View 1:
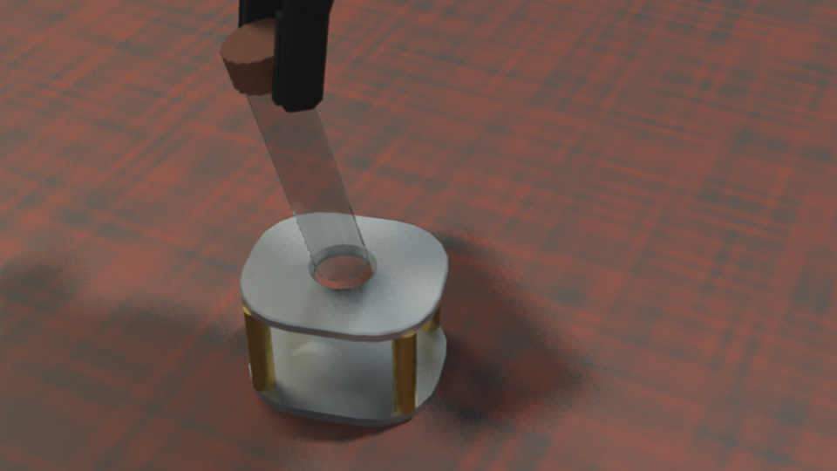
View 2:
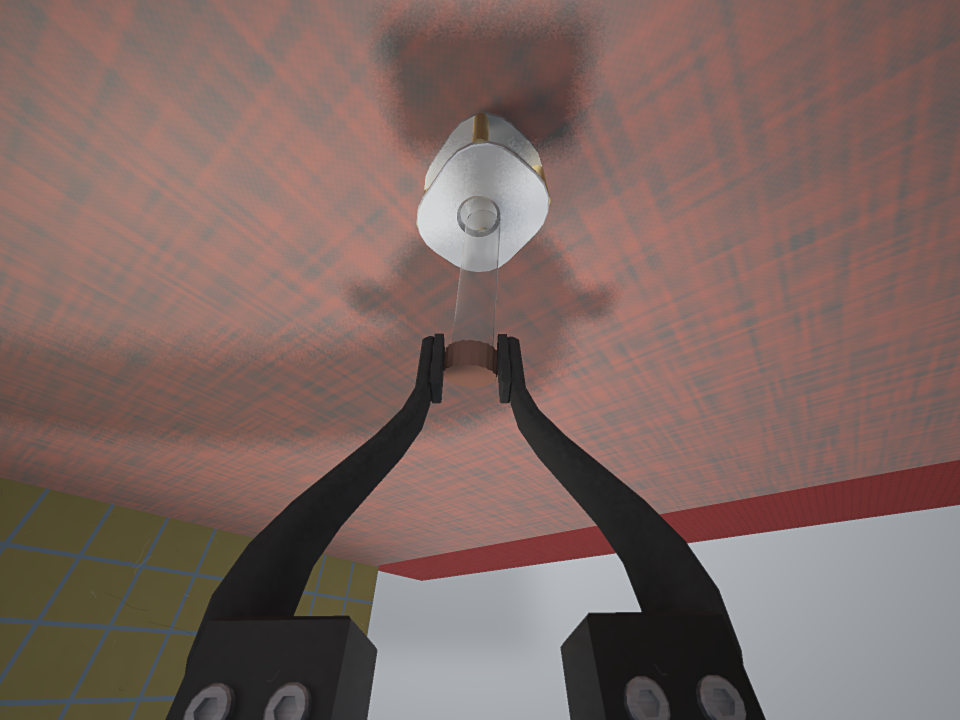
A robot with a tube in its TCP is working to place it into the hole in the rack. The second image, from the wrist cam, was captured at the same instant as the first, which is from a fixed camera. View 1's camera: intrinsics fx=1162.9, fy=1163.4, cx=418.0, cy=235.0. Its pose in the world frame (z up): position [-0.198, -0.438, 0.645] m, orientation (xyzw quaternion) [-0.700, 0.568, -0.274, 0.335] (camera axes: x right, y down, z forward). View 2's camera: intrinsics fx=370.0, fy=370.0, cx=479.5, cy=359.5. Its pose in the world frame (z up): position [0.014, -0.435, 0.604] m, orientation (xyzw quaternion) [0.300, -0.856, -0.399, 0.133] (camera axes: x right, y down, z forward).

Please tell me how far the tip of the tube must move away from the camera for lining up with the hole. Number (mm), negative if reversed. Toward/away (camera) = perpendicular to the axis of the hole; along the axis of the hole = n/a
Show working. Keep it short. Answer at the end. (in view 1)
View 1: tip at (342, 263), hole at (342, 266)
View 2: tip at (483, 222), hole at (478, 217)
Let g be the gap along the axis, d the offset away from view 1's camera, and s the offset to the right in view 1
s ≈ 0.0 mm
In view 1 it looks 0.5 mm out along the axis: 0.76 g + 0.64 d = 0.5
In view 2 it looks 1.6 mm across the axis (right is positive): -0.94 d + 0.34 s = 1.6
Solving: g = 2.1 mm, d = -1.7 mm
So: 1.7
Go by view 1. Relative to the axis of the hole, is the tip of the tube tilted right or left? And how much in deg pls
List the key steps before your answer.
Tip at (342, 263)
50 mm back along its center line: (265, 60)
If it were straight, that would be at (332, 46)
The difference has a component of 66.7 px left
At about 5.72 px/mm, that's 66.7 / 5.72 = 11.7 mm
Its back end leans asin(11.7 / 50) = 14° that way, so its tip points right
So: right, 14 degrees
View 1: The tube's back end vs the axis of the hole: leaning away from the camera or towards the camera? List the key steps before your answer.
If it were straight, the tube would be seen about 50° from end-on
It's seen about 49° from end-on
Its back end leans 50 - 49 = 1° towards the camera, so its tip points away from the camera
So: towards
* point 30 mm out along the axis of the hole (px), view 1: (336, 144)
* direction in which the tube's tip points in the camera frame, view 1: [0.23, 0.73, 0.65]
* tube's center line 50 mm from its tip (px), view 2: (471, 361)
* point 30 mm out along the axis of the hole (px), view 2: (476, 274)
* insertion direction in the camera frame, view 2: [0.01, -0.76, 0.65]
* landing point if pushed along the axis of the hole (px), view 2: (483, 219)
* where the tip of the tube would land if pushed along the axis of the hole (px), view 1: (343, 271)
